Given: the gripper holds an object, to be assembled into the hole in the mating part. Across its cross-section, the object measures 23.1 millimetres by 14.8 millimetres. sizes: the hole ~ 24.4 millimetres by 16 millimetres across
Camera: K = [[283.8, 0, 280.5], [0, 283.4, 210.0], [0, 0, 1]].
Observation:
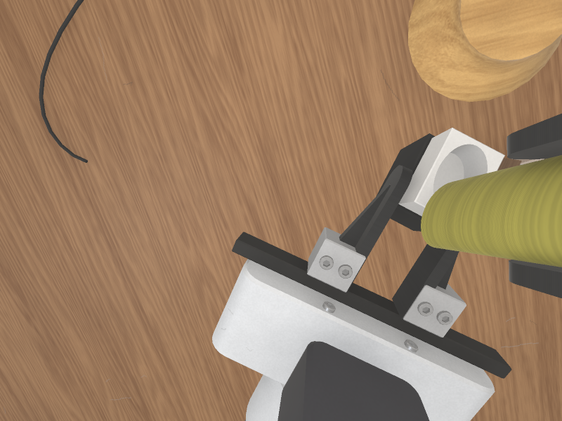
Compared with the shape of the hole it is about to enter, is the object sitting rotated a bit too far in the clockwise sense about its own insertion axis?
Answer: Yes
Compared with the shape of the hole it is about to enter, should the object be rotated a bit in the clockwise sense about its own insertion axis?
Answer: No
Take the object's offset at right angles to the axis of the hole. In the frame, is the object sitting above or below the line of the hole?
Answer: Below
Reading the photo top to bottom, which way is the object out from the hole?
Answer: Toward the bottom
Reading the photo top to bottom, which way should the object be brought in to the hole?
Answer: Toward the top
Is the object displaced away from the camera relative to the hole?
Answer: No
